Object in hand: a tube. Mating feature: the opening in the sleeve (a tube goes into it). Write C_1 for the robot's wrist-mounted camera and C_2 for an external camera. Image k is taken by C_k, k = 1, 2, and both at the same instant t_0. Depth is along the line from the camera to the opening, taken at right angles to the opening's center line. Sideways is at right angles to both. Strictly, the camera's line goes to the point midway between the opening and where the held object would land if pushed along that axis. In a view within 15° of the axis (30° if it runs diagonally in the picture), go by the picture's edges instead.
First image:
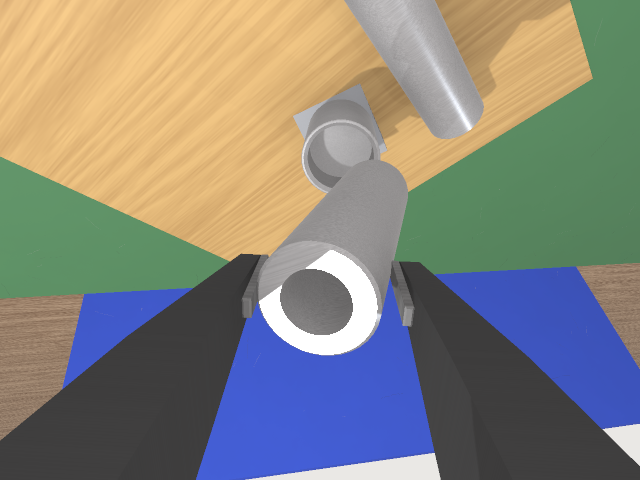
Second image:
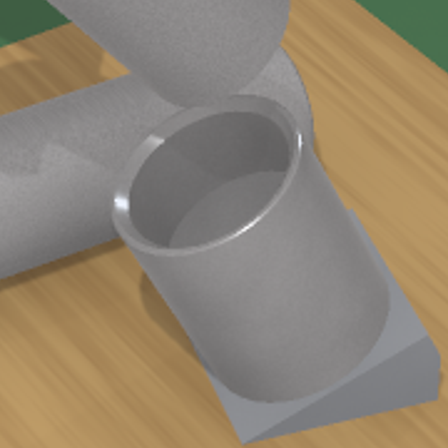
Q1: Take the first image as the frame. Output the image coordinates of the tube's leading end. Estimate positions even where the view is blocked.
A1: (373, 193)
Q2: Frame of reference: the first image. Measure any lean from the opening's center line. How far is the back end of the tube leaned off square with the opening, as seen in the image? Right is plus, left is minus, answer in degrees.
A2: -11°
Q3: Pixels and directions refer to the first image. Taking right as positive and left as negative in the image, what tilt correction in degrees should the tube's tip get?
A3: -11°
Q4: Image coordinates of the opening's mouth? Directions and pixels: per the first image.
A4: (340, 159)
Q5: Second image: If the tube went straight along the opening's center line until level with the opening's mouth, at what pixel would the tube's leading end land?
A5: (257, 100)
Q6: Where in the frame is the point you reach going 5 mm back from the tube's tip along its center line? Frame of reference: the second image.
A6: (202, 16)
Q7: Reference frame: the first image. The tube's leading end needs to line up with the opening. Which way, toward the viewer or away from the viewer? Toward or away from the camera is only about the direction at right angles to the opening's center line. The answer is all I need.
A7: Toward
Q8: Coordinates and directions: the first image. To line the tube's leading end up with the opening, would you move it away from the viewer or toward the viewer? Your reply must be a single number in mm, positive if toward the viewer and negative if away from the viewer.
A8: 12.5
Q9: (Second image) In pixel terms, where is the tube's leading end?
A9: (215, 29)
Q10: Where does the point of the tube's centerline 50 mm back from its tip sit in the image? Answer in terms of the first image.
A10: (356, 226)
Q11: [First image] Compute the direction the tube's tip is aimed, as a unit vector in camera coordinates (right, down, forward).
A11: [0.25, -0.36, 0.90]
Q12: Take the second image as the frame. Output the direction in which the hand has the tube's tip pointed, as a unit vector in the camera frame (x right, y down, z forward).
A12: [0.53, 0.33, 0.78]
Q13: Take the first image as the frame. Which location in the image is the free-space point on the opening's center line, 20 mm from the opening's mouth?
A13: (340, 173)
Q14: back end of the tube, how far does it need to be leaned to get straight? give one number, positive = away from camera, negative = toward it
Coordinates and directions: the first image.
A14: +10°
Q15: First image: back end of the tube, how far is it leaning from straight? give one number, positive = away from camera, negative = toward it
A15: -10°
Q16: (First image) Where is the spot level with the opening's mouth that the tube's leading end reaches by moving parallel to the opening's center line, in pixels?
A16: (370, 178)
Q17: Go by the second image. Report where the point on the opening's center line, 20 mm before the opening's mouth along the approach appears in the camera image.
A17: (162, 106)
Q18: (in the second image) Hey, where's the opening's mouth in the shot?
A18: (203, 172)
